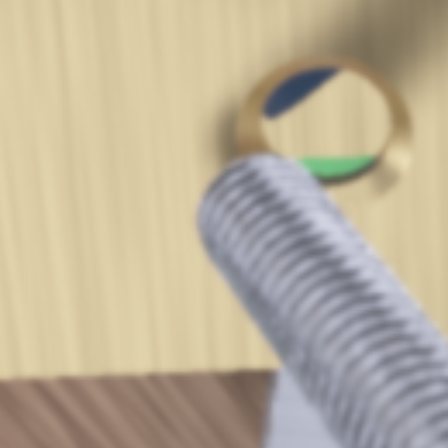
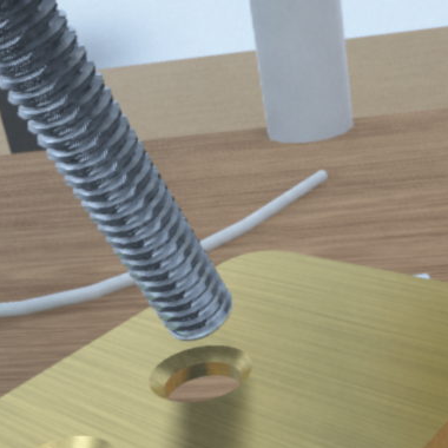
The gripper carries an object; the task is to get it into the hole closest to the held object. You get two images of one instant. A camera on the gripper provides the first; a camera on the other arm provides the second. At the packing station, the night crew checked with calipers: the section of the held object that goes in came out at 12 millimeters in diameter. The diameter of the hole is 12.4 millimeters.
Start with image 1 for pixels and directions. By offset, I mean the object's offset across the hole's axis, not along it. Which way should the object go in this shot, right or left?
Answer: It should go right.
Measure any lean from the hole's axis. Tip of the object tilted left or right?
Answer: Left
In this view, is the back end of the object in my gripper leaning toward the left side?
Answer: No
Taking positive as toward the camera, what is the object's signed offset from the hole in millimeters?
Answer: -5.2 mm
